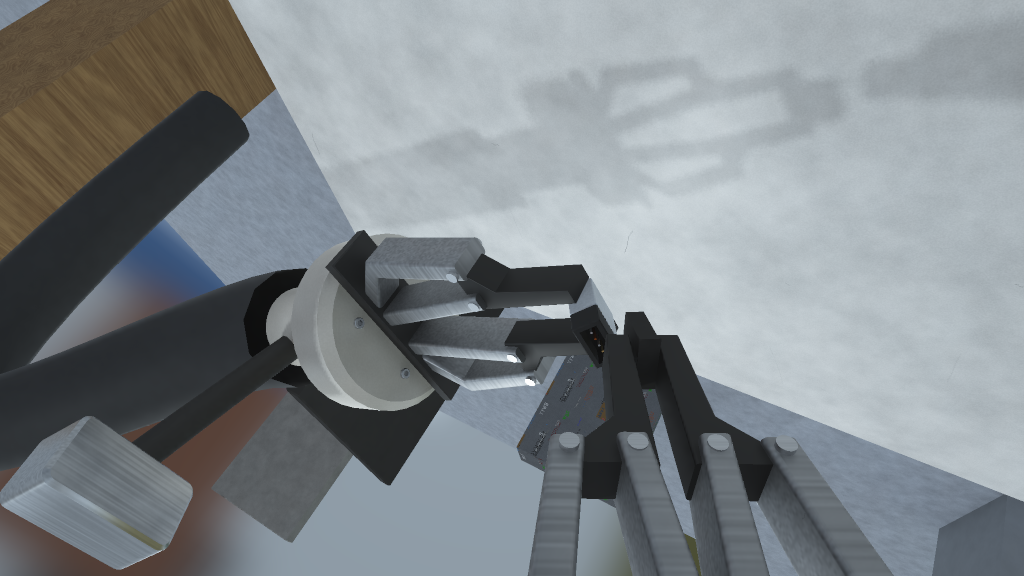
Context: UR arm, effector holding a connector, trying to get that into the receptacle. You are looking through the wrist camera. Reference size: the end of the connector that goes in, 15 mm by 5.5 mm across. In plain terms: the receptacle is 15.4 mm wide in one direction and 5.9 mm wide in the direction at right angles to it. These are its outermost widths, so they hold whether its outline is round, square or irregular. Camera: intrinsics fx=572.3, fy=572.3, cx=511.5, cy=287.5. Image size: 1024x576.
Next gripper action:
Tilt the connector's rear end 6° to the left and 9° further from the camera, pivoting on its leading end. Roll it 30° anticlockwise, as seen from its rear end. Move the connector 0.0111 m to the left and 0.0071 m further from the camera. Then guide it straight in.
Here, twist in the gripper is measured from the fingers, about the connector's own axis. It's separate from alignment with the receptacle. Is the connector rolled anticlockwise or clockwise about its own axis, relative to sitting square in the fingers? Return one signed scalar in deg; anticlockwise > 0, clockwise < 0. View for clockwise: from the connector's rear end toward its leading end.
0
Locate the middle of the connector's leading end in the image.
[632, 333]
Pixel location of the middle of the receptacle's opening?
[597, 345]
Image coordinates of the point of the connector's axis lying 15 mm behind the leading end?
[645, 359]
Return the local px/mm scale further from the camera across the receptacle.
2.3
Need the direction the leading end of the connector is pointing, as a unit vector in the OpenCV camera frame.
[-0.06, -0.43, 0.90]
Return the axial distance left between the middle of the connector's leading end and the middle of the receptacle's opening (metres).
0.0057 m
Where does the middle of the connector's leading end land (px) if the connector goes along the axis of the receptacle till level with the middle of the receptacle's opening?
[628, 321]
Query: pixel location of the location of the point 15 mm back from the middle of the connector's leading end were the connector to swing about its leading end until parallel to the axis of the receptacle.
[641, 367]
